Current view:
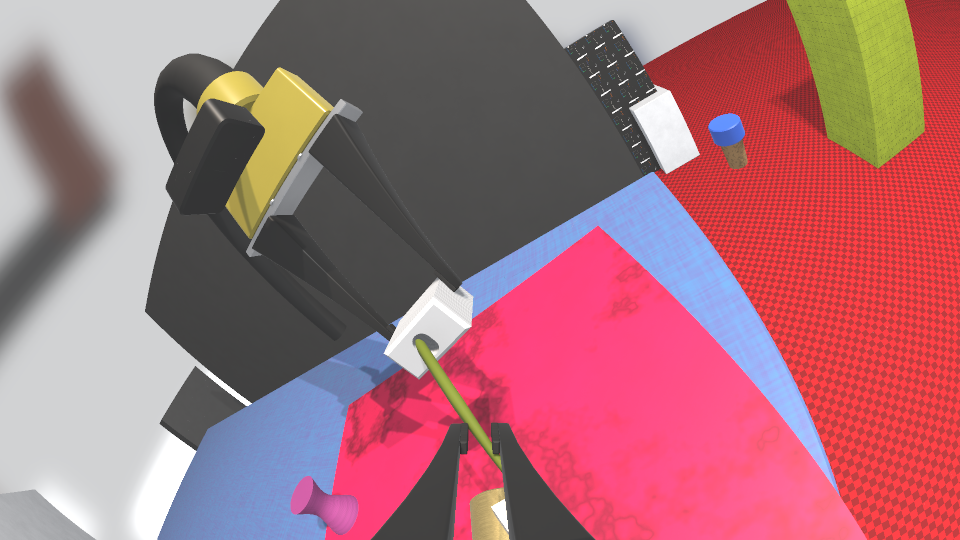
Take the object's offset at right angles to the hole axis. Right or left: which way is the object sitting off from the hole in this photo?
left

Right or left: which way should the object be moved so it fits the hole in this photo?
right

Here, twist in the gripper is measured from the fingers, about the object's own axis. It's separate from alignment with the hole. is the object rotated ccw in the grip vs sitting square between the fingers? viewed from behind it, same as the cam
yes

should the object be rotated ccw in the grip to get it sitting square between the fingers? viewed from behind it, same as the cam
no

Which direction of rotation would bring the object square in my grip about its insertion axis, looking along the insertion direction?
Clockwise

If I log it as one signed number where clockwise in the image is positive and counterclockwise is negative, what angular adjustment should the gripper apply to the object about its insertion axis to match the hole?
-36°

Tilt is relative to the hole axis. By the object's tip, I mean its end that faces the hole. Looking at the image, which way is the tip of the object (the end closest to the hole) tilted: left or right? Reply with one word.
left

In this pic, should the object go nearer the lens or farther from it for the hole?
Farther

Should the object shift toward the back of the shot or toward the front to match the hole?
Toward the back
